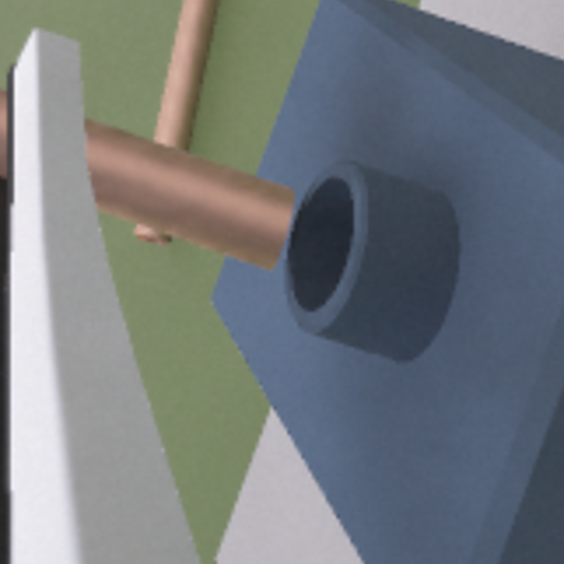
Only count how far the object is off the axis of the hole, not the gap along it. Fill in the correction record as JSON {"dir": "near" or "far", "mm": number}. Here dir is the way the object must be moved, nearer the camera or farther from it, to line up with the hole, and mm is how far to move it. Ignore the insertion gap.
{"dir": "near", "mm": 6.5}

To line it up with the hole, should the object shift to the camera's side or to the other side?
the camera's side

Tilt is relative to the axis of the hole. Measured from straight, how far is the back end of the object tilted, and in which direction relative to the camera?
13°, away from the camera

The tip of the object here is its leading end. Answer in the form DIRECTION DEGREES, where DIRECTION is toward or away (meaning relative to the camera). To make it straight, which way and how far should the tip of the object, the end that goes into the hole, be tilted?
away 13

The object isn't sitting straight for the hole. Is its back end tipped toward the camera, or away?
Away
